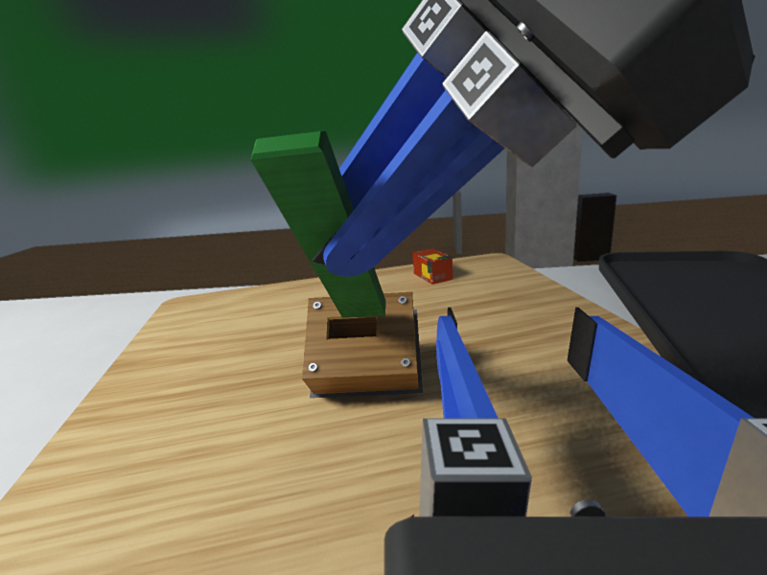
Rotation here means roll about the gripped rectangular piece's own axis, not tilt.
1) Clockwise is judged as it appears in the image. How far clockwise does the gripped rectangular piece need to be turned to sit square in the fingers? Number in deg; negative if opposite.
-21
